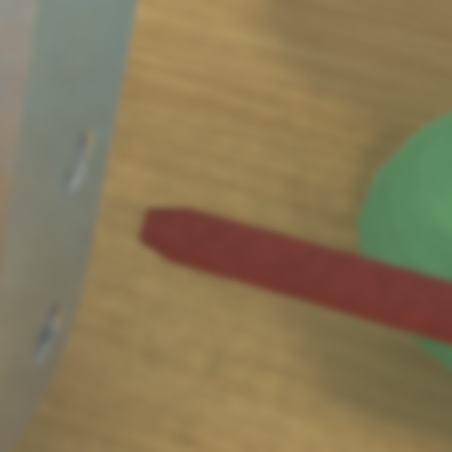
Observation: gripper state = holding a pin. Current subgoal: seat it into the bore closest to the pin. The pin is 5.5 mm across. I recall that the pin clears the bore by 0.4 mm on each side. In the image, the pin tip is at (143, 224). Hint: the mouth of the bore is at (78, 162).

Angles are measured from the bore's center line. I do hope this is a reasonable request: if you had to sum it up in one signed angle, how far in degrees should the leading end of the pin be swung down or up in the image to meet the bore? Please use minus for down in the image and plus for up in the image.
+5°
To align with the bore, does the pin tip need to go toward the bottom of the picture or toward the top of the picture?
up
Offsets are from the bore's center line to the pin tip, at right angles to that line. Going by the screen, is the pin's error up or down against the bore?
The error is down on the screen.
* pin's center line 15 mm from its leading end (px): (309, 272)
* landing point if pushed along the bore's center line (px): (71, 197)
